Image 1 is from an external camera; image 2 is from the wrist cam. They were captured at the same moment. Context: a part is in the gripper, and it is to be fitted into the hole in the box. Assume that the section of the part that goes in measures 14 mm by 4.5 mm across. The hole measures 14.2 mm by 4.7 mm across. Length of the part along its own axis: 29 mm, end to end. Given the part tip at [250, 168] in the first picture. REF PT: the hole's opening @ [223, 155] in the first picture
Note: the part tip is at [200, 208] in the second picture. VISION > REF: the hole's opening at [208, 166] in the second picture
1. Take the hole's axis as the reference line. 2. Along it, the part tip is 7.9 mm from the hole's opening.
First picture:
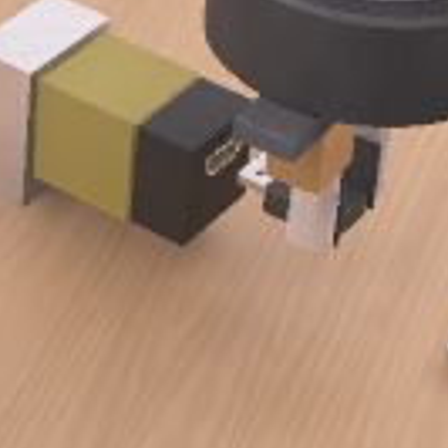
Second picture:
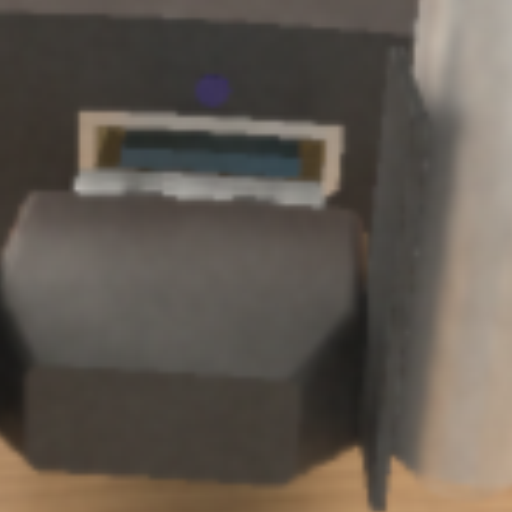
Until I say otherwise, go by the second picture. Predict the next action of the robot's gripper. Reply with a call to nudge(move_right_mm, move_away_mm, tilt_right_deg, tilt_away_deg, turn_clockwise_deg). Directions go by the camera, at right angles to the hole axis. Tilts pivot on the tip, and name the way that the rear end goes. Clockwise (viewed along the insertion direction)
nudge(0.0, 0.0, 0, 0, 0)

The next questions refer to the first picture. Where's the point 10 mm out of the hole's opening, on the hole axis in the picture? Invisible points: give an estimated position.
[257, 171]

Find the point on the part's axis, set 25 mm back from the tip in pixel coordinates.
[338, 208]

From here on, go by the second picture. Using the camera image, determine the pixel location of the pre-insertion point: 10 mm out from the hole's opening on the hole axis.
[199, 219]

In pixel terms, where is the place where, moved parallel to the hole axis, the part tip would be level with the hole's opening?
[208, 166]

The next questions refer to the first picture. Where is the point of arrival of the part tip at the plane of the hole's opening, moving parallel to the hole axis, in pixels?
[223, 155]
